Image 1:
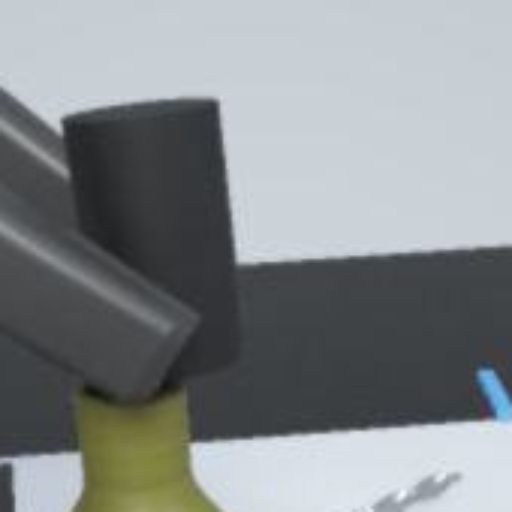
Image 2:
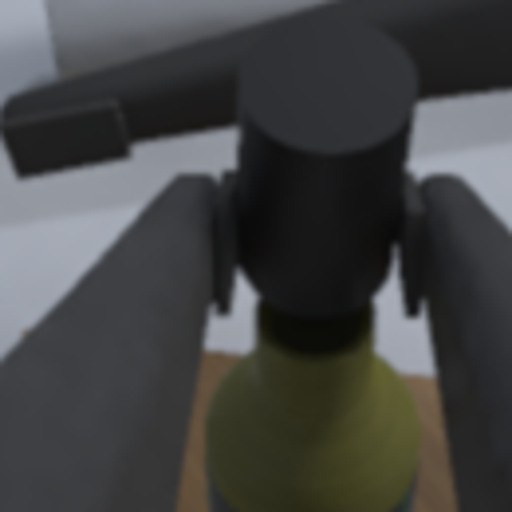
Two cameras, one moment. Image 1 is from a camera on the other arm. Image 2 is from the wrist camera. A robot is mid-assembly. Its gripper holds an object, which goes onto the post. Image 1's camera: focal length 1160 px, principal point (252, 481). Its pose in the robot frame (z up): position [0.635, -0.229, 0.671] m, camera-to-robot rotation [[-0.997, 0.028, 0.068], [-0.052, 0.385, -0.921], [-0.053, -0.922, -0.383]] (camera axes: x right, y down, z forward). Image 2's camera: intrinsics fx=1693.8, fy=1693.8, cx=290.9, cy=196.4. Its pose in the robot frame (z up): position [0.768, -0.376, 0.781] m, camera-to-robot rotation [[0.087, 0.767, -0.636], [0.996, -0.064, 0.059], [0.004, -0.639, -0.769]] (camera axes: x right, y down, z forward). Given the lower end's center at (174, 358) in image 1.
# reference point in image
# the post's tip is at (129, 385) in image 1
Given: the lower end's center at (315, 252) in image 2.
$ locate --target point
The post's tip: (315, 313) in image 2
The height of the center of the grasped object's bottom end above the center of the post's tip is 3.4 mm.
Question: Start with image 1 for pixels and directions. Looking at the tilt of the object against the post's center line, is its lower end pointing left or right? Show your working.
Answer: Lower end at (174, 358)
20 mm back along its center line: (150, 190)
If it were straight, that would be at (160, 189)
The difference has a component of 9.6 px left
At about 8.83 px/mm, that's 9.6 / 8.83 = 1.1 mm
Its top leans asin(1.1 / 20) = 3° that way, so its lower end points right
Final answer: Right

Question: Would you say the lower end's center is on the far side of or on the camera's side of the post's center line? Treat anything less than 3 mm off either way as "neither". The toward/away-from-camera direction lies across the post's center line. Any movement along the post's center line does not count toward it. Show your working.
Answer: Image 1: lower end at (174, 358), post at (129, 385)
Image 2: lower end at (315, 252), post at (315, 313)
Let g be the gap along the axis, d the offset away from image 1's camera, and s the offset to the right in image 1
s ≈ 5.7 mm
In image 1 it looks 2.8 mm out along the axis: 0.95 g + 0.3 d - 0.01 s = 2.8
In image 2 it looks -0.2 mm across the axis (right is positive): -0.96 d - 0.27 s = -0.2
Solving: g = 3.4 mm, d = -1.4 mm
Final answer: neither

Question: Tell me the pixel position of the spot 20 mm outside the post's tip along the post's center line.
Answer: (112, 220)

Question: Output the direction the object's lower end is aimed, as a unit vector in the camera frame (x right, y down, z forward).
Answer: [0.10, 0.91, 0.40]

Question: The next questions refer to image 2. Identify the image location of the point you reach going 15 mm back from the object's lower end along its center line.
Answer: (321, 169)

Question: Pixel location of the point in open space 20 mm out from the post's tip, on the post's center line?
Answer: (318, 197)

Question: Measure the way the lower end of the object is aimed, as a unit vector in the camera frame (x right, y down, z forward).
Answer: [-0.03, 0.60, 0.80]

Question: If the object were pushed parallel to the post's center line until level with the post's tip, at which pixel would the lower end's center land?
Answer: (315, 270)

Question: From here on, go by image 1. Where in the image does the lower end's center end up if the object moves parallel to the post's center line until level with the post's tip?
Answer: (176, 385)
